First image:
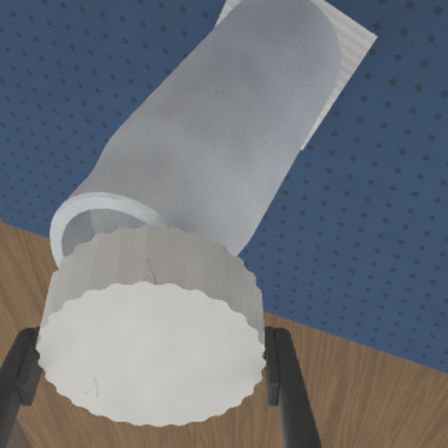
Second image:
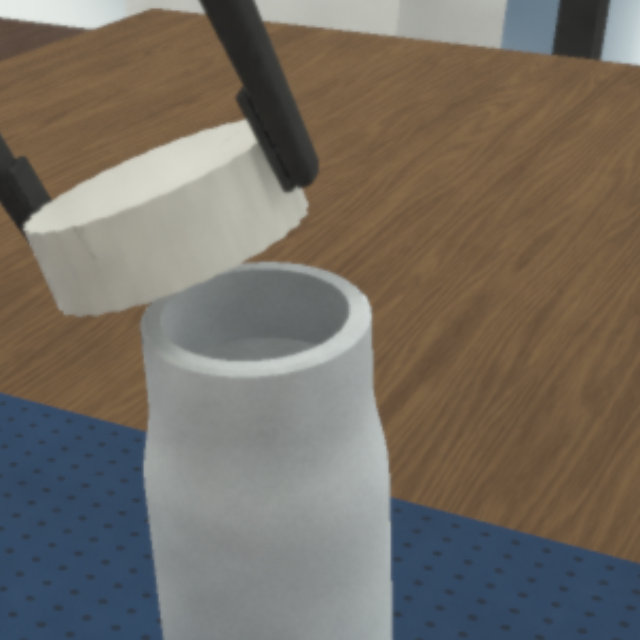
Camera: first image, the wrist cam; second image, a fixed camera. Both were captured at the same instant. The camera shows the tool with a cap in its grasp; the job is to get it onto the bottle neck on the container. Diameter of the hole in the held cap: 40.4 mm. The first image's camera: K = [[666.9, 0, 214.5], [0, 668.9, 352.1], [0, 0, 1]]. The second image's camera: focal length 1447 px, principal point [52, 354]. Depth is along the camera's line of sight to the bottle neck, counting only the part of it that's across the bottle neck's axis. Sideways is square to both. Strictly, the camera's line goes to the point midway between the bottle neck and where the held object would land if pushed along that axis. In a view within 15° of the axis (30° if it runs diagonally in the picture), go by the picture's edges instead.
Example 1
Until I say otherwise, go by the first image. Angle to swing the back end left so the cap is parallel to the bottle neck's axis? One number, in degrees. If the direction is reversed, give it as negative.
20
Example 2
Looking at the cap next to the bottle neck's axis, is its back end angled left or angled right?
right
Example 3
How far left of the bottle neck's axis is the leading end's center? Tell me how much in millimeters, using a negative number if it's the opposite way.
-10.8
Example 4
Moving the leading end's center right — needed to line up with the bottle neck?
no
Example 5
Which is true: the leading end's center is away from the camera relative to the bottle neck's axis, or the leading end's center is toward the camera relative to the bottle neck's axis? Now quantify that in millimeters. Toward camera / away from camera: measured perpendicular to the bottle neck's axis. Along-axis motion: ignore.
toward, 6.3 mm
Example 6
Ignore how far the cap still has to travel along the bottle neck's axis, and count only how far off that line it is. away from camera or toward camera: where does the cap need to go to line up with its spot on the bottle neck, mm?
away from camera, 6.3 mm
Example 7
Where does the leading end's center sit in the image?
[156, 308]
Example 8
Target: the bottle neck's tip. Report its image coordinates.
[123, 269]
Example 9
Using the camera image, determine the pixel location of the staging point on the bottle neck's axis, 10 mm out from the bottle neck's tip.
[103, 296]
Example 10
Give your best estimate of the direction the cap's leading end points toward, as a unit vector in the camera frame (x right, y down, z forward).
[0.00, -0.77, 0.64]
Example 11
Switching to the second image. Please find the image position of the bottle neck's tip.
[253, 312]
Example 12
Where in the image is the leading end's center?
[181, 255]
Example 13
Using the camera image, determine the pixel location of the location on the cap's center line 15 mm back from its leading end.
[147, 175]
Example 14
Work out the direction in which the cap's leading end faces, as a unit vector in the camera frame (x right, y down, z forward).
[0.40, 0.88, 0.25]
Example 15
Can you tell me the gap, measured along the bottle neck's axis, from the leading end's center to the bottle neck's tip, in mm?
9.6 mm
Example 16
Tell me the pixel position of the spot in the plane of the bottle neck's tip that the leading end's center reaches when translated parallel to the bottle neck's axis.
[186, 304]
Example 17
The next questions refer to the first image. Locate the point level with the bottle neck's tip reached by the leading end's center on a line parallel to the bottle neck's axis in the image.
[174, 281]
